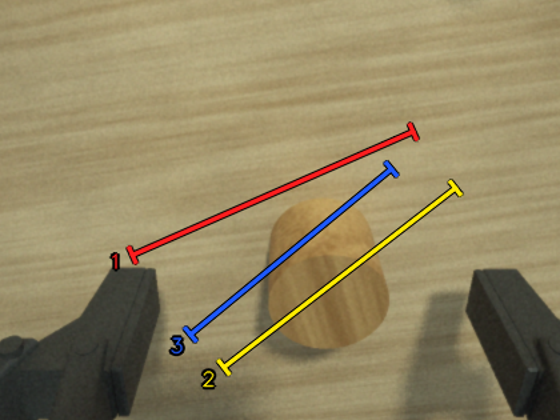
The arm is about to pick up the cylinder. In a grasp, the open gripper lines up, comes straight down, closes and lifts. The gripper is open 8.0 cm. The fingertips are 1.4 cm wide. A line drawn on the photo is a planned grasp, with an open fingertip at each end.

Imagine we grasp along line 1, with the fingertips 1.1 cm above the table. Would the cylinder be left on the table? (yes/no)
yes
